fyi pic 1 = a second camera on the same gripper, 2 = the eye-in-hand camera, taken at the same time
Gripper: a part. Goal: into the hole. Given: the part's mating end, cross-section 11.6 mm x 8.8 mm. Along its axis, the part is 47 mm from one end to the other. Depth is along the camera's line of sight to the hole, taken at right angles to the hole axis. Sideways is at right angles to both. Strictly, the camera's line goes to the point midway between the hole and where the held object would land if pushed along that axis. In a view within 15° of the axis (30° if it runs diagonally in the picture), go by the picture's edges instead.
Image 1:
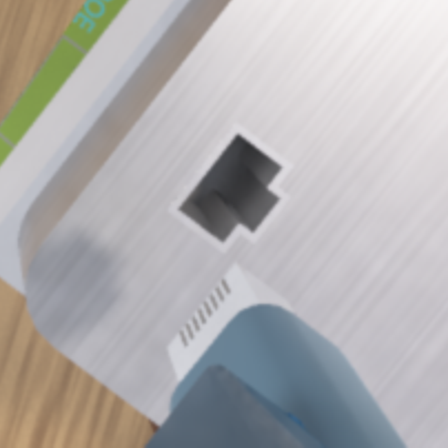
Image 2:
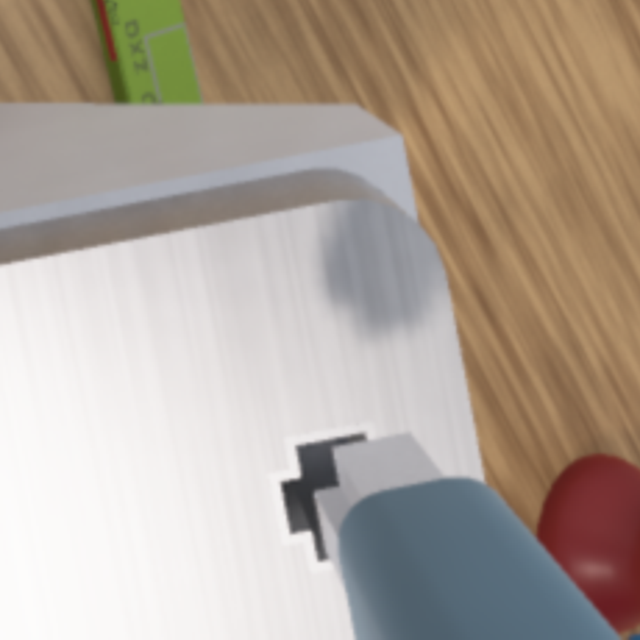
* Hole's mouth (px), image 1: x=230, y=188
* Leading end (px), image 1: x=226, y=323
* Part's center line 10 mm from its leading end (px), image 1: x=247, y=366
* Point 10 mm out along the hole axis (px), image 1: x=250, y=213
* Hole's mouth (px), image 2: x=341, y=497
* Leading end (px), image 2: x=383, y=506
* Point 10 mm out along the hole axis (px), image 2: x=361, y=540
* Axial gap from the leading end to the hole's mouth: 24 mm
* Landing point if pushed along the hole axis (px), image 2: x=330, y=406
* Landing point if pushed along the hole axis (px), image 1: x=180, y=243
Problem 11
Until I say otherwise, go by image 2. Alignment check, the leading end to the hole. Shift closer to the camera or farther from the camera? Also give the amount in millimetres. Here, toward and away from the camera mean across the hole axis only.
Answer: 9 mm farther
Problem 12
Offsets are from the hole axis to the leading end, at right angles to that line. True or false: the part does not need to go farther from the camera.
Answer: False
